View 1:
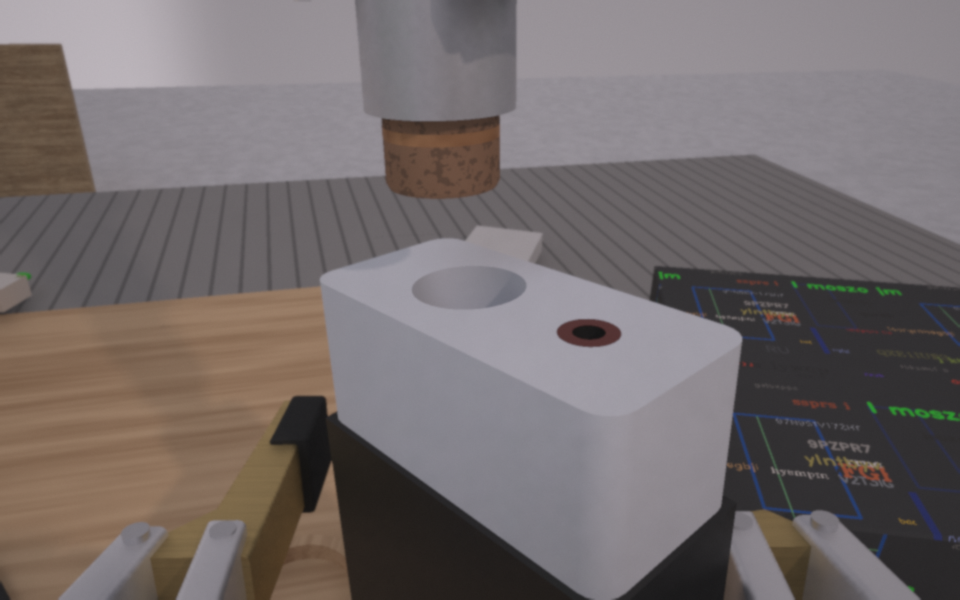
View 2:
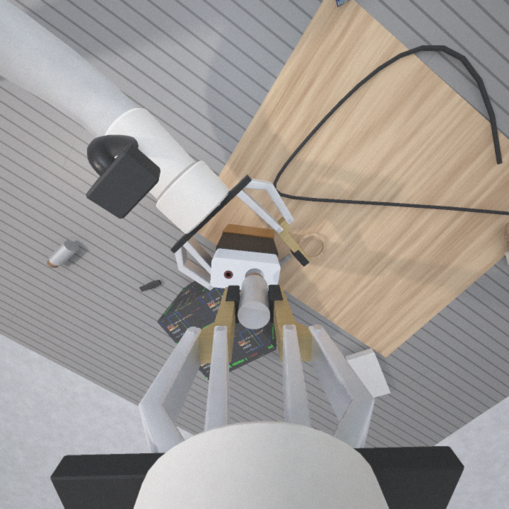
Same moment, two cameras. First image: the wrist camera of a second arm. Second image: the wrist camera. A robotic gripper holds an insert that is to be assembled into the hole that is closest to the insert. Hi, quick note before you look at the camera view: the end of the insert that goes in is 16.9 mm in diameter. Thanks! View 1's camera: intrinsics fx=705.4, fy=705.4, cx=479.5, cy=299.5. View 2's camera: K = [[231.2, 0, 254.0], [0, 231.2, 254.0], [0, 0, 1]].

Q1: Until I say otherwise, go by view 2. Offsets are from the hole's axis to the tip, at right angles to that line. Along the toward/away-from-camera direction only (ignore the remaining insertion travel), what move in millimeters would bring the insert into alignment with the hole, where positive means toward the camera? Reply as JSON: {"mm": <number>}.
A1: {"mm": -5}
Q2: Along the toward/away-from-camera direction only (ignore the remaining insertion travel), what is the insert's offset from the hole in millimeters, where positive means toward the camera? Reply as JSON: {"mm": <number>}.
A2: {"mm": 5}
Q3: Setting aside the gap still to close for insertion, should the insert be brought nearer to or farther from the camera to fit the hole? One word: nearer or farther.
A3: farther
